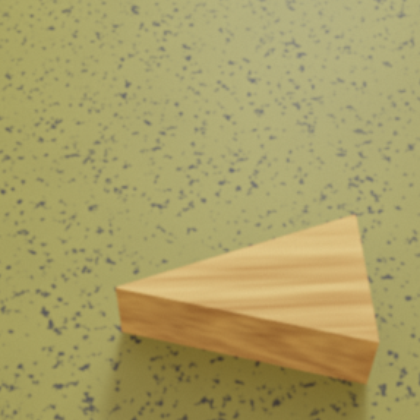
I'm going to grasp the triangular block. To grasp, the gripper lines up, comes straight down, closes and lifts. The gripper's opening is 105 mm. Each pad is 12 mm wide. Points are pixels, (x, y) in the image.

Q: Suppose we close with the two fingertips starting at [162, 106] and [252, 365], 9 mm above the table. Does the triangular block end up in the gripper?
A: Yes.
